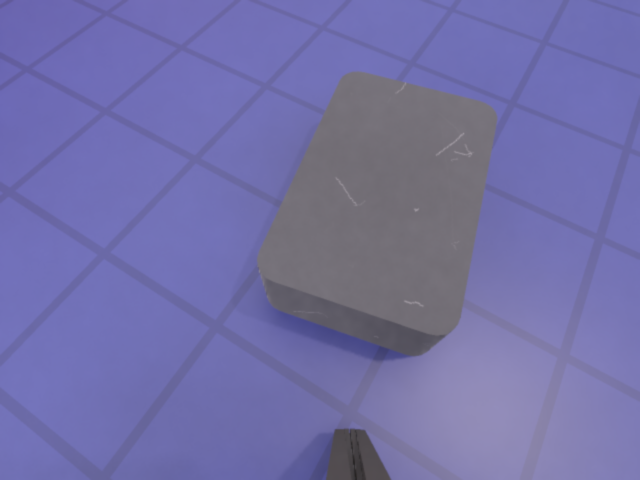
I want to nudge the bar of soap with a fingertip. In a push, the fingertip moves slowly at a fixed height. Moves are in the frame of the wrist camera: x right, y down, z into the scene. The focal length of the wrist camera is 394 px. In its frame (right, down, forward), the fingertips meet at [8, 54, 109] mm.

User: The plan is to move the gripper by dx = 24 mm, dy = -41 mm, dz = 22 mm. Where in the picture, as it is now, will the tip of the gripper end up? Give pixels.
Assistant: [417, 277]

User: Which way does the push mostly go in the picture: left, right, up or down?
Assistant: up

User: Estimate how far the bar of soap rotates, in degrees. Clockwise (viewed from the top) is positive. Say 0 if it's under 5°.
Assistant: -14
